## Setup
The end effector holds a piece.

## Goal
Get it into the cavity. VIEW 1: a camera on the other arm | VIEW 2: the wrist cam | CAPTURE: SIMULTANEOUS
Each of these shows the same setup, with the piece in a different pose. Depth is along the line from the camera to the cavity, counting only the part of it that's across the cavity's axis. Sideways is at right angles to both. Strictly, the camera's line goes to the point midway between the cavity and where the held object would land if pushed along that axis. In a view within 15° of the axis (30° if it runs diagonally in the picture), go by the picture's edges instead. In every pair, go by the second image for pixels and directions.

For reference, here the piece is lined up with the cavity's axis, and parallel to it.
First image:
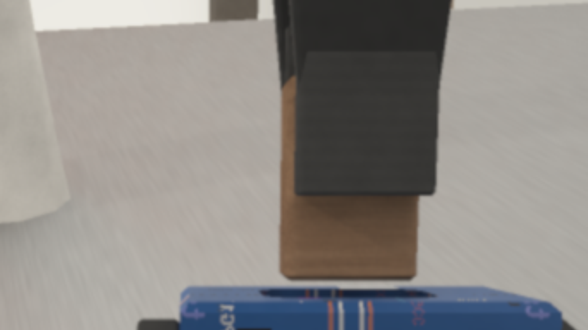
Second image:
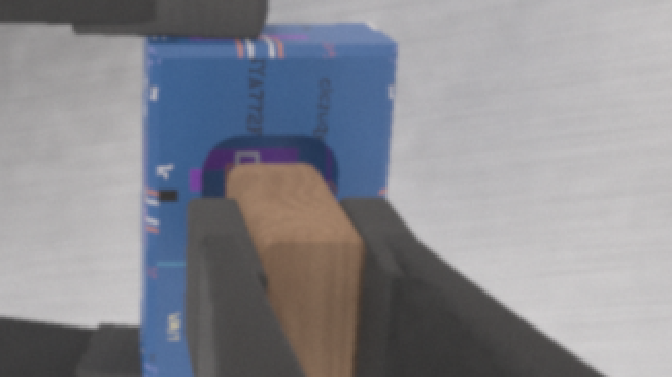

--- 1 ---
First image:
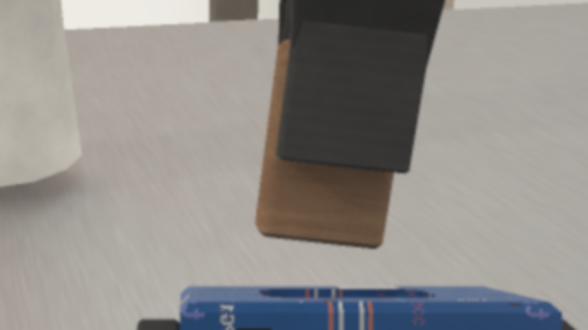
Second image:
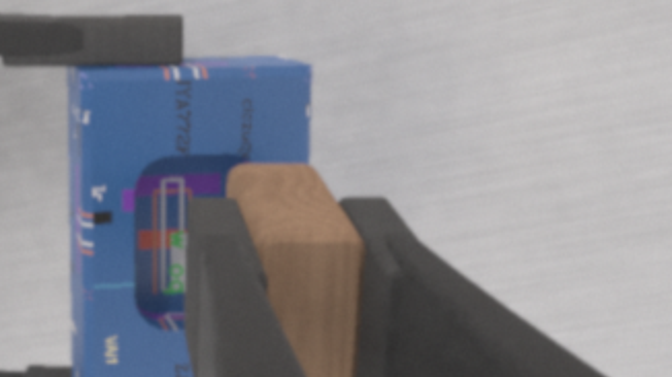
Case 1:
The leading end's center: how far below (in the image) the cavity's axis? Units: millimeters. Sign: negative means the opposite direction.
-3.9

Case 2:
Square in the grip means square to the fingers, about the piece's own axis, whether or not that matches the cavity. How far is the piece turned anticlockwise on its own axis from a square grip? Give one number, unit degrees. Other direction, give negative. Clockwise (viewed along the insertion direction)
0

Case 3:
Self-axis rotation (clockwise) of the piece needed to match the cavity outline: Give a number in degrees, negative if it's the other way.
0
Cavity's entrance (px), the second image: (198, 243)
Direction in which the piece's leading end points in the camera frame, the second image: [0.01, -0.31, 0.95]
